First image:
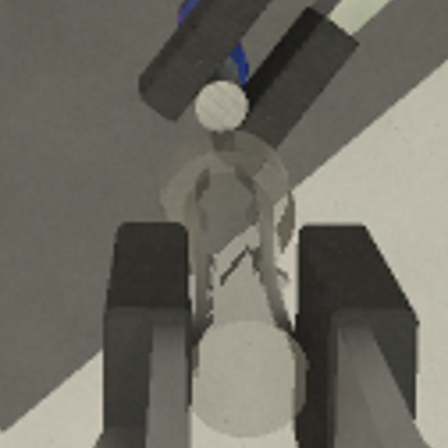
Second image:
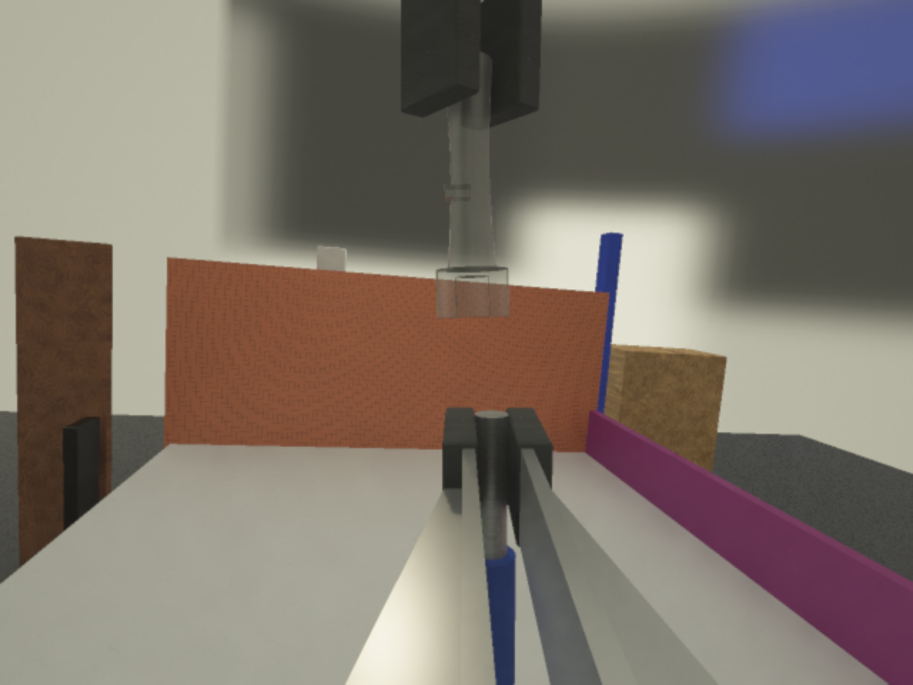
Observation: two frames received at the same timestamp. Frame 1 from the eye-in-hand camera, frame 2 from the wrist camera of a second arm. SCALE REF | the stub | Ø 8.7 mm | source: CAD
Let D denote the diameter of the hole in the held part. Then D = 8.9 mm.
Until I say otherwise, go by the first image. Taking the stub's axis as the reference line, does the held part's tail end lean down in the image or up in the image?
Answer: down
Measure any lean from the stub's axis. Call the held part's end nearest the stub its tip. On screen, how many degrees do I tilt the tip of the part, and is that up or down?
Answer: 3°, down
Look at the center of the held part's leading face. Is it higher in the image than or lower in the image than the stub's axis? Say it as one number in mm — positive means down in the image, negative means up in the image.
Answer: 8
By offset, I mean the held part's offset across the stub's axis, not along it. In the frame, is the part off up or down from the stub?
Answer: down
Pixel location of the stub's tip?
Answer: (221, 106)
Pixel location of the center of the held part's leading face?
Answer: (224, 189)
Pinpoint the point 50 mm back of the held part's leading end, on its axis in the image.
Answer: (239, 319)
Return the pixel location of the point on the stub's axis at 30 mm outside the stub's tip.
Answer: (228, 145)
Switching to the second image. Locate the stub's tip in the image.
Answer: (491, 414)
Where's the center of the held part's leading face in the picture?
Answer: (473, 317)
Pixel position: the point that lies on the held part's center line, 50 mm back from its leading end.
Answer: (468, 125)
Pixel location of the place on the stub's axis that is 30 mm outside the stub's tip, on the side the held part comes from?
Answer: (492, 297)
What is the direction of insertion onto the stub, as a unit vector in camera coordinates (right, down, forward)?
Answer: [0.00, 0.99, 0.10]
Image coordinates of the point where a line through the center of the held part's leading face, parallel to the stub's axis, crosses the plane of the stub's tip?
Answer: (472, 408)
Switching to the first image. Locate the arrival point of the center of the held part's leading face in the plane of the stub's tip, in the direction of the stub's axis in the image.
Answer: (219, 153)
